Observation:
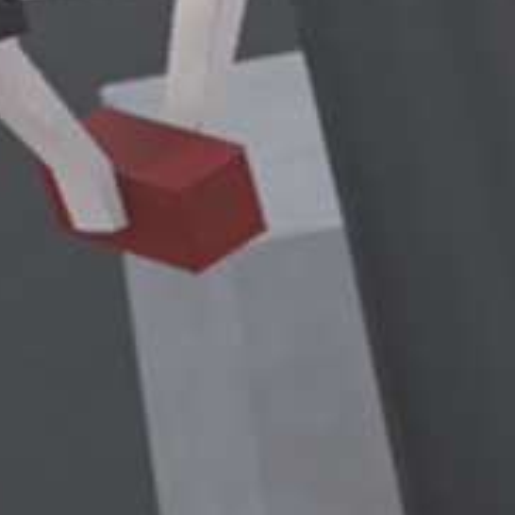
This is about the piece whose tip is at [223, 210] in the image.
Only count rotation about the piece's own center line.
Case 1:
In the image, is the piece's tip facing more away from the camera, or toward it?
toward

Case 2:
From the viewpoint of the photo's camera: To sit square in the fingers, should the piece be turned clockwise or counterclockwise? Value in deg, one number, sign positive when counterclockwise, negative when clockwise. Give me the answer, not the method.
-10
